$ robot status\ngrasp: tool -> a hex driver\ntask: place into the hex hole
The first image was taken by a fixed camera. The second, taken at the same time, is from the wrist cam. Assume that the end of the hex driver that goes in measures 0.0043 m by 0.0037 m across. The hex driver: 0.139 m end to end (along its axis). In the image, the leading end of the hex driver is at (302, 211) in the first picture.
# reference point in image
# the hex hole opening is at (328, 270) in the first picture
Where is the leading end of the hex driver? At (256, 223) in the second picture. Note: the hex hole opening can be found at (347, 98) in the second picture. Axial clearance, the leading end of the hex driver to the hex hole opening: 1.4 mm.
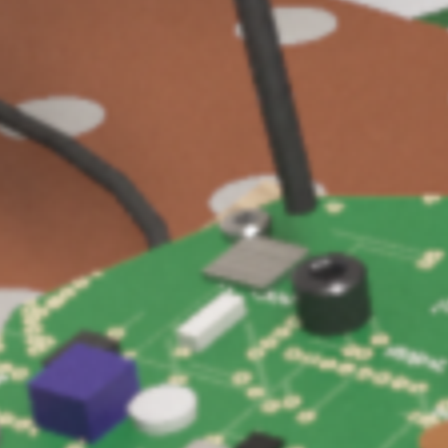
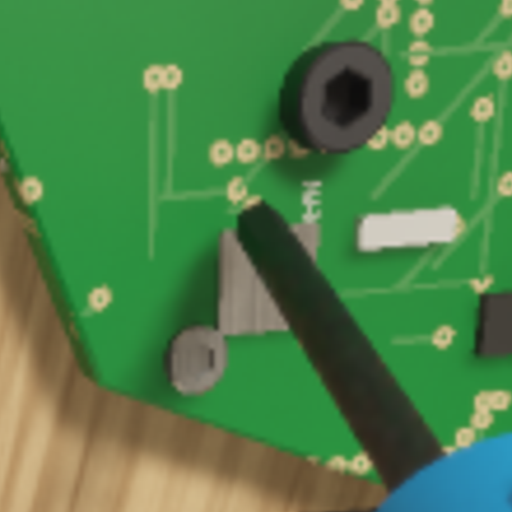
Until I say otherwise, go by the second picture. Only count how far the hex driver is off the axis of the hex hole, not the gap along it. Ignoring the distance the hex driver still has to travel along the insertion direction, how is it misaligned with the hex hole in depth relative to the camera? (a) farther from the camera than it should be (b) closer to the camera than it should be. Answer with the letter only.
b
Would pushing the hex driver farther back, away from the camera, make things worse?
No
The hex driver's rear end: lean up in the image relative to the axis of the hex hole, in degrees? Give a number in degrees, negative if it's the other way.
-11
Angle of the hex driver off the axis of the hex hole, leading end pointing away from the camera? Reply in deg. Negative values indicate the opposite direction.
+3
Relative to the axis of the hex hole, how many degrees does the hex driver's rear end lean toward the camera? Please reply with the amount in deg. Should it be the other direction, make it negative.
+3
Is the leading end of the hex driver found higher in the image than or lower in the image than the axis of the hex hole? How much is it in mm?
Lower, 11 mm
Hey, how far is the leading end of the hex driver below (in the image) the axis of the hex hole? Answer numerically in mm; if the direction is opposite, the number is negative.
+11
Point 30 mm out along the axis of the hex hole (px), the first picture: (292, 37)
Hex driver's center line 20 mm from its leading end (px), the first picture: (264, 51)
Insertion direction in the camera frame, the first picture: [0.14, 0.93, 0.33]
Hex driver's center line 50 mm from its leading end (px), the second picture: (390, 430)
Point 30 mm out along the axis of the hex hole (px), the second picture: (481, 104)
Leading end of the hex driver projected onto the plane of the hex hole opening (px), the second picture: (252, 222)
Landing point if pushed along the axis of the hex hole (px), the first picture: (304, 221)
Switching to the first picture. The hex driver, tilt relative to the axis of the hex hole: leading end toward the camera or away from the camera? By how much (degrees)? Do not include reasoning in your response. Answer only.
Toward, 11°
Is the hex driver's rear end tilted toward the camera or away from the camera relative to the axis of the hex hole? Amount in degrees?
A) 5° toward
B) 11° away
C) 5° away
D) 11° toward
B
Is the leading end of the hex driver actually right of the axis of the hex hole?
No
